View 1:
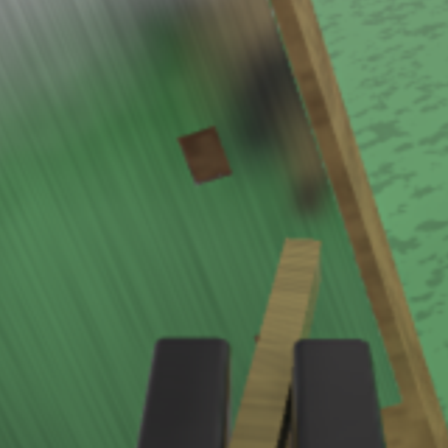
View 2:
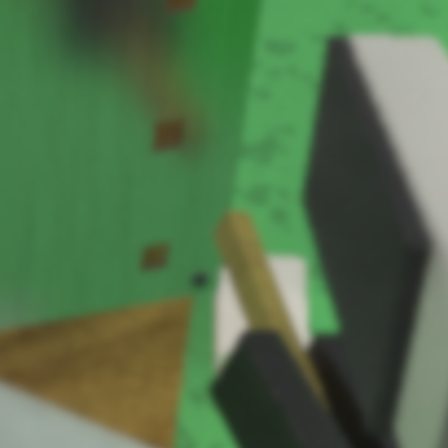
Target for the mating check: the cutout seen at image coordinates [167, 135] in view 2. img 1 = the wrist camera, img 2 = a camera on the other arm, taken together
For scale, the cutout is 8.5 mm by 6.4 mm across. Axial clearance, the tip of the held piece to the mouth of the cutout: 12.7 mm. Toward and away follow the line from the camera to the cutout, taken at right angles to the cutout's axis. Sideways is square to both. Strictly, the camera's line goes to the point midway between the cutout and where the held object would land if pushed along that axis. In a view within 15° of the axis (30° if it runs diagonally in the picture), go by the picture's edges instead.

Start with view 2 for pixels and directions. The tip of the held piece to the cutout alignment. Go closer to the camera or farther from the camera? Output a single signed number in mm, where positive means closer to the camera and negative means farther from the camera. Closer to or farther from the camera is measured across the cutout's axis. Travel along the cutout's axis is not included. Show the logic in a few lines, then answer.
View 2: leading end at (230, 223), cutout at (167, 135)
View 1: leading end at (303, 261), cutout at (204, 156)
Let g be the gap along the axis, d the offset away from view 2's camera, and s the offset to the right in view 2
s ≈ 4.0 mm
In view 2 it looks 22.7 mm out along the axis: 0.72 g + 0.69 d - 0.01 s = 22.7
In view 1 it looks 18.9 mm across the axis (right is positive): 0.86 d + 0.51 s = 18.9
Solving: g = 12.8 mm, d = 19.6 mm
Answer: 19.6
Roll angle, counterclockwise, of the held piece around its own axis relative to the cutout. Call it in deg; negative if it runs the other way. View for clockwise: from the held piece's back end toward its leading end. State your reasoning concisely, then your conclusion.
Across its leading end, its midline runs from (220, 221) to (241, 224)
Matched to the cutout, that would run from (218, 224) to (243, 222)
So it's rolled about 19° clockwise
Answer: -19
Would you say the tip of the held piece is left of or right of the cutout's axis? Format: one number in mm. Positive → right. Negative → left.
4.0
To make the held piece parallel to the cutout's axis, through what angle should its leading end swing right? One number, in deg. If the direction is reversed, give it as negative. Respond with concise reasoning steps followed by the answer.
Leading end at (230, 223)
20 mm back along its center line: (257, 292)
If it were straight, that would be at (264, 290)
The difference has a component of 6.8 px left
At about 4.92 px/mm, that's 6.8 / 4.92 = 1.4 mm
Its back end leans asin(1.4 / 20) = 4° that way, so its leading end points right
Answer: -4
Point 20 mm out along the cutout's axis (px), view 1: (189, 206)
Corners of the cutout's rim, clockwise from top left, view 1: (176, 137), (214, 125), (232, 174), (195, 186)
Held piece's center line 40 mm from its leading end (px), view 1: (268, 407)
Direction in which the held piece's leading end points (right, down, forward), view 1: [0.22, -0.53, 0.82]
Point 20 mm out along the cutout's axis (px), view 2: (198, 200)
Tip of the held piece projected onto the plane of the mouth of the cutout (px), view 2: (211, 183)
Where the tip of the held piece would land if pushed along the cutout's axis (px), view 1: (306, 227)
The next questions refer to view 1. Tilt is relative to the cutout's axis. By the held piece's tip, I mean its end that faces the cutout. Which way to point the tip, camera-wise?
Away from the camera.
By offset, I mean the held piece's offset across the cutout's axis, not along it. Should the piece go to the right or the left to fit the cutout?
It should go to the left.
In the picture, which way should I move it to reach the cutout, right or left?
left
